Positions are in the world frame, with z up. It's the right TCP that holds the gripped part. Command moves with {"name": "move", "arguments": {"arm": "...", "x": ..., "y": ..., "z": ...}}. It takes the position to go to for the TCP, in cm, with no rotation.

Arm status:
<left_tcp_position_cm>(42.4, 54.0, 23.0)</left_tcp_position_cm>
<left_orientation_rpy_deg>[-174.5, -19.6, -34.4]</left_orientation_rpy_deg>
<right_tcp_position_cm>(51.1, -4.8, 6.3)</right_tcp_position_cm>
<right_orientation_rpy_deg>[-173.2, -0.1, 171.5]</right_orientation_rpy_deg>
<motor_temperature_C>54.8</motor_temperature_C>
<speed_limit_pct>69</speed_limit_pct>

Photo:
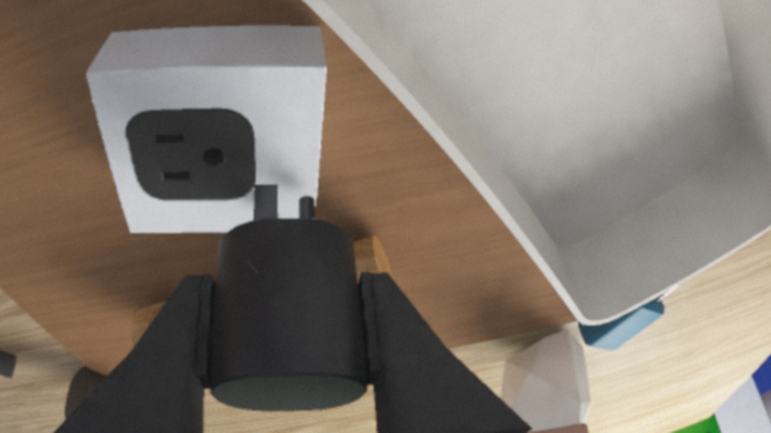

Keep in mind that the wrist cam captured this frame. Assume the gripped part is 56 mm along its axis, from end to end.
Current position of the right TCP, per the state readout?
(51.1, -4.8, 6.3)
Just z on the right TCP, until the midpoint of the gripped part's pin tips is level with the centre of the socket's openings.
{"name": "move", "arguments": {"arm": "right", "x": 51.1, "y": -4.8, "z": 6.0}}
